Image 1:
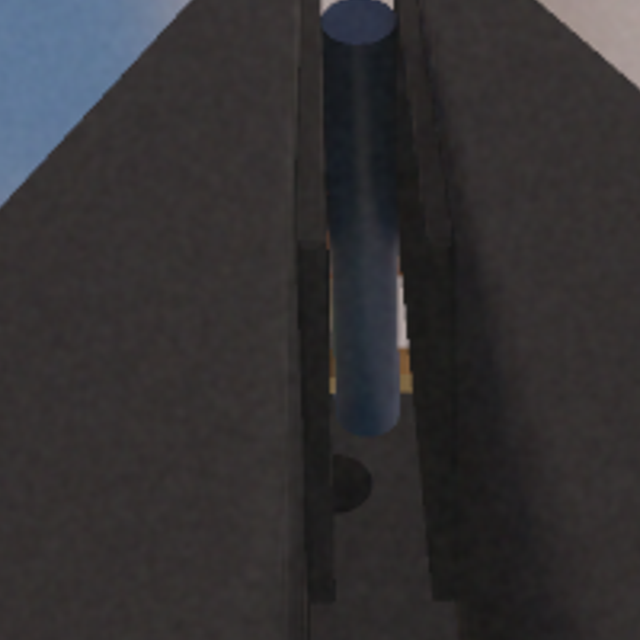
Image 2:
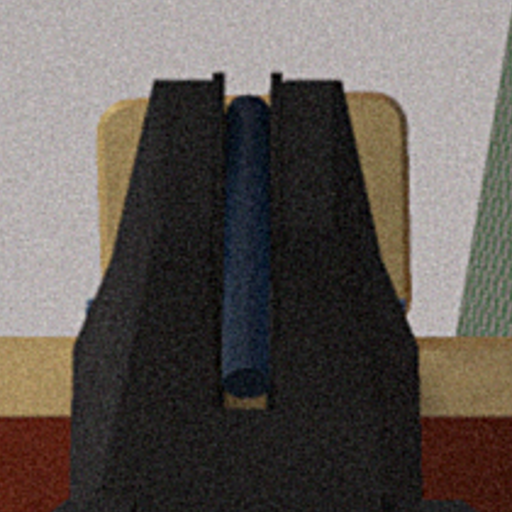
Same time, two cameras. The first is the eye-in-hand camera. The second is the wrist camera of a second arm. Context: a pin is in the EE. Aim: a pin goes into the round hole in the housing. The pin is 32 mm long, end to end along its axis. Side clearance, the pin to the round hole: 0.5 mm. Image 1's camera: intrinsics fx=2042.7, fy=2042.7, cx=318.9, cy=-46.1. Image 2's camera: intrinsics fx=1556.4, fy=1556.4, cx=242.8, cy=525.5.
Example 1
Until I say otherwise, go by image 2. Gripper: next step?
Move the pin 2.2 mm right and 2.6 mm to the near side. Then guide it straight in.
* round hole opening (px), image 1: (335, 483)
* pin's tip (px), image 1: (367, 411)
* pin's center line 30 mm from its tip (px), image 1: (359, 53)
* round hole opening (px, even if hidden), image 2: (275, 468)
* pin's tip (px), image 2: (247, 383)
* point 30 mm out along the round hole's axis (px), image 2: (272, 184)
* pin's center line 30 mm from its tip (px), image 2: (248, 129)
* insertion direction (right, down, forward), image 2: [0.00, 0.85, -0.53]
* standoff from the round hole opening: 10.2 mm
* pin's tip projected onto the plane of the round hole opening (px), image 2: (247, 487)
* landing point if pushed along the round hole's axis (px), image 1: (369, 514)
